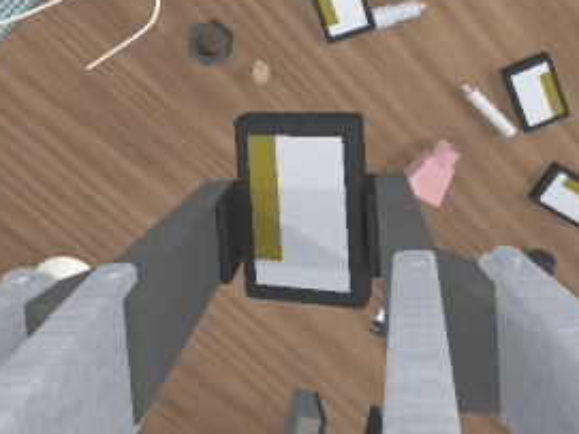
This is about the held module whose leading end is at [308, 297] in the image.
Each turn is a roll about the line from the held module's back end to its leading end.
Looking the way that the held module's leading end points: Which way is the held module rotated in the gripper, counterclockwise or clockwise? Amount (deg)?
12.9° clockwise
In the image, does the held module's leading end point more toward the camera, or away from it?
away
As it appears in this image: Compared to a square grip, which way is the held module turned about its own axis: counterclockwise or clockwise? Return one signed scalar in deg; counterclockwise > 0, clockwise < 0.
-12.9
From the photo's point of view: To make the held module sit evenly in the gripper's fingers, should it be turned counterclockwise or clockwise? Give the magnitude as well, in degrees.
12.9° counterclockwise
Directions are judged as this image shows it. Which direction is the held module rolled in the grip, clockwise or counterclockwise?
clockwise
